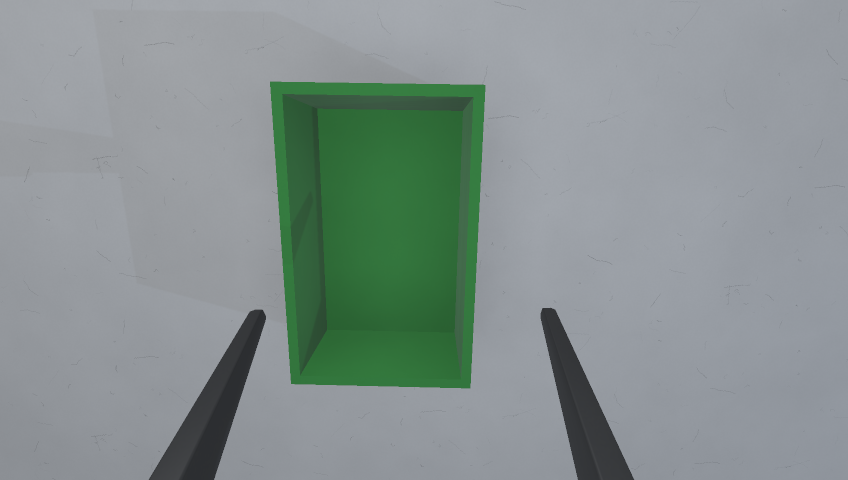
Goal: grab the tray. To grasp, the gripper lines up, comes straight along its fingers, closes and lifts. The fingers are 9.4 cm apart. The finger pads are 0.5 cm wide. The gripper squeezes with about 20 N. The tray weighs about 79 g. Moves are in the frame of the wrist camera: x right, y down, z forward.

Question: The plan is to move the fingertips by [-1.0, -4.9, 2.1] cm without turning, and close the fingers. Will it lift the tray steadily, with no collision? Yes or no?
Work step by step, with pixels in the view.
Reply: Open fingertips: [263, 181] and [499, 178]
Their height above the table: 3.2 cm
Way in: clear.
The fingers overlap it by 1.5 cm from their tips.
Width at the pads: 7.4 cm
Once gripped, the pads press on it head-on.
Weight: about 79 g
Center of mass: [387, 233]
The pads can hold that.
Answer: Yes

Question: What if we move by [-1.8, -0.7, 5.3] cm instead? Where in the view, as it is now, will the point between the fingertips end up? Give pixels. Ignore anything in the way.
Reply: [370, 277]
